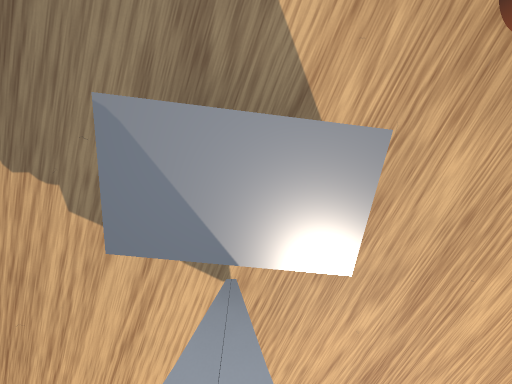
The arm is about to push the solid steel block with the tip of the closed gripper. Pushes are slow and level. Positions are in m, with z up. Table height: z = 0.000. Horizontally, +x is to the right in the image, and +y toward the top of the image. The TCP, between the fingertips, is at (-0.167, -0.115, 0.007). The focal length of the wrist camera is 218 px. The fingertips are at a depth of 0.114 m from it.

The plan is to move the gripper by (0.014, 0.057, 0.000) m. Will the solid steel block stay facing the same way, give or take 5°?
No.

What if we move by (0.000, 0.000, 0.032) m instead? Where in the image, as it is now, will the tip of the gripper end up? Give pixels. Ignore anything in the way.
(223, 347)
